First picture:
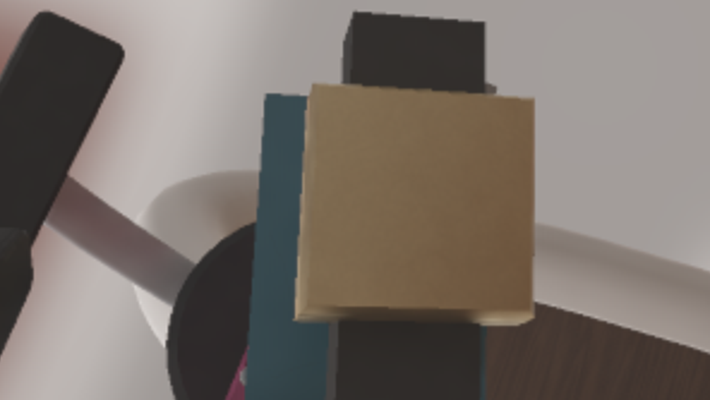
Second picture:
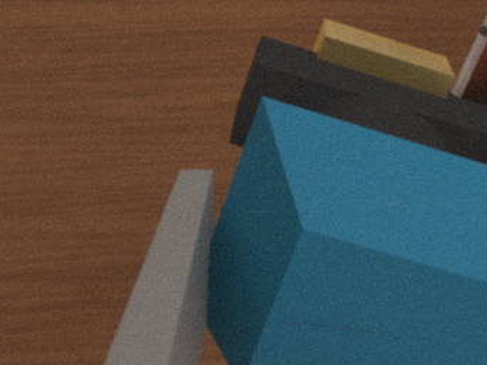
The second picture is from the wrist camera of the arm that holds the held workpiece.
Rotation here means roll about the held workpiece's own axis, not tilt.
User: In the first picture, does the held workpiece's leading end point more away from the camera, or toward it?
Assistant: Toward
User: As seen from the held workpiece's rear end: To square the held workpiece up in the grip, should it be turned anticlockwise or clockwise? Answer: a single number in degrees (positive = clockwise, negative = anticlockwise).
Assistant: -18.7
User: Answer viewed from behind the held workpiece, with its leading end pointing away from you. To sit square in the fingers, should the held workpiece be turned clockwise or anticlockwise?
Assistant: Anticlockwise
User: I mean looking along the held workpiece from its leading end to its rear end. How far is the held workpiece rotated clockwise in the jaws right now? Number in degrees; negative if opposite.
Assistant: -18.7
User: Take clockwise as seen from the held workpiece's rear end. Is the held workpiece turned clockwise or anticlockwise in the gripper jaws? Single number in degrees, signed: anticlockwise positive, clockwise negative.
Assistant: -18.7
